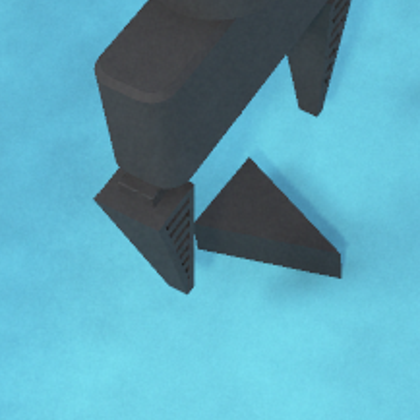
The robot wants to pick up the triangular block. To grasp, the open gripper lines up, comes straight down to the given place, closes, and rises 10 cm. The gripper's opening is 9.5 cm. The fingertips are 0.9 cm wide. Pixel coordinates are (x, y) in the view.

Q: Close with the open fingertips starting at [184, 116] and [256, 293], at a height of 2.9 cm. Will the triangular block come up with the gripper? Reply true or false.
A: false
